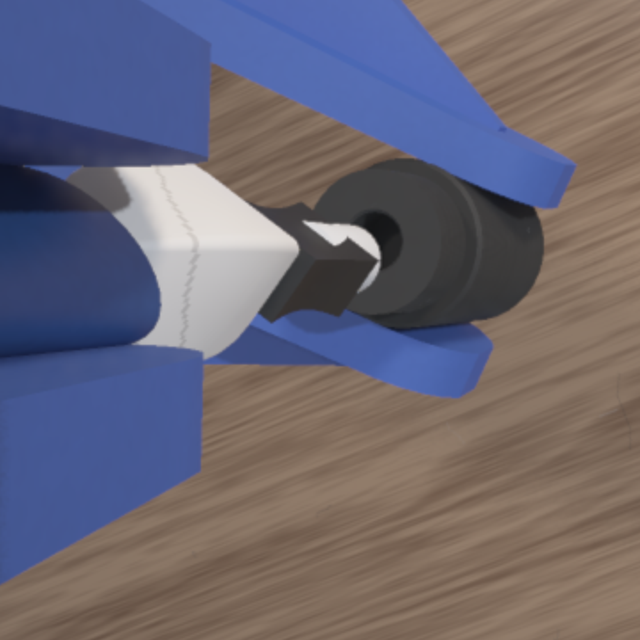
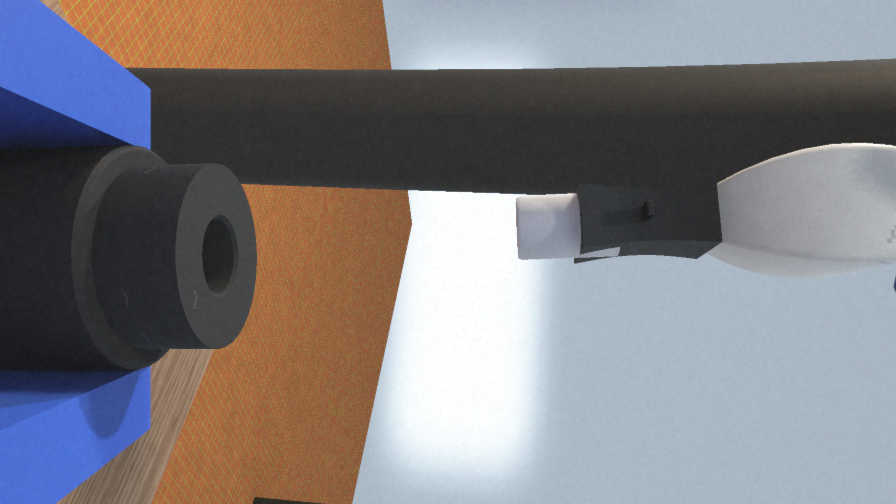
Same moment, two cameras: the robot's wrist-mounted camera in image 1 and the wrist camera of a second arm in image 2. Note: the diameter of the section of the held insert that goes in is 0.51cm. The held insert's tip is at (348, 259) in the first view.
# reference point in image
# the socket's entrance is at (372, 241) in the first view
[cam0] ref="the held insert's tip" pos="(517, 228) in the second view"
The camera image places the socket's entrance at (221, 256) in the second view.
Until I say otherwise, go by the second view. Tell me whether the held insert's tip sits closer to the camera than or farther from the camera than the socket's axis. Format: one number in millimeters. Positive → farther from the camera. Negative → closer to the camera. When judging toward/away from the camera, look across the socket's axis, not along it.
+8.5

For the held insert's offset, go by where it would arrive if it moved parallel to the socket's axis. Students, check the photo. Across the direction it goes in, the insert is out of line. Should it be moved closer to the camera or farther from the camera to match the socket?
Closer

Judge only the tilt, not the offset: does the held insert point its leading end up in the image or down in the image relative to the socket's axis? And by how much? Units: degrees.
Down, 2°

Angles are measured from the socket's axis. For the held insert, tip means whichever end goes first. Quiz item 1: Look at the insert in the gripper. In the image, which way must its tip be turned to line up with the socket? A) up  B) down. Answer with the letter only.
A

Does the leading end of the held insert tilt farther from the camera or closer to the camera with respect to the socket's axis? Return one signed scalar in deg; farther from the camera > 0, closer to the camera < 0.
-4

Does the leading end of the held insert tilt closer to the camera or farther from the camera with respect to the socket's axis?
Closer
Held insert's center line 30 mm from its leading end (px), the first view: (101, 255)
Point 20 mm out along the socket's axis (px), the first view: (250, 235)
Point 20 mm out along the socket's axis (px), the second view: (499, 252)
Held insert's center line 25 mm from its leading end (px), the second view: (843, 214)
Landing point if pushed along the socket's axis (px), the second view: (265, 232)
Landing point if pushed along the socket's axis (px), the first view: (460, 261)
